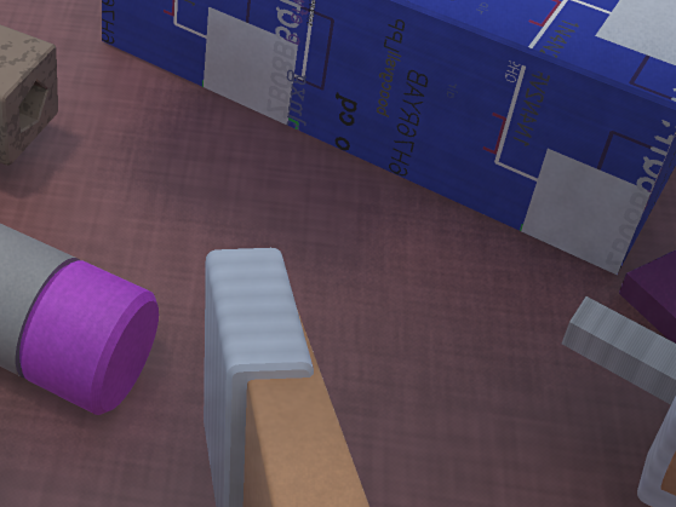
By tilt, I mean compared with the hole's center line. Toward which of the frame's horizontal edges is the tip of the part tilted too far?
Toward the top edge
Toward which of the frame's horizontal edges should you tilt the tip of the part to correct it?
Toward the bottom edge
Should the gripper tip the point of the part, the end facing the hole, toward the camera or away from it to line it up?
Toward the camera
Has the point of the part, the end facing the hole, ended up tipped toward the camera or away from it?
Away from it
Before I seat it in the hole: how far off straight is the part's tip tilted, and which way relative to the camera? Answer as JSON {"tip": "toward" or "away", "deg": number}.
{"tip": "away", "deg": 8.1}
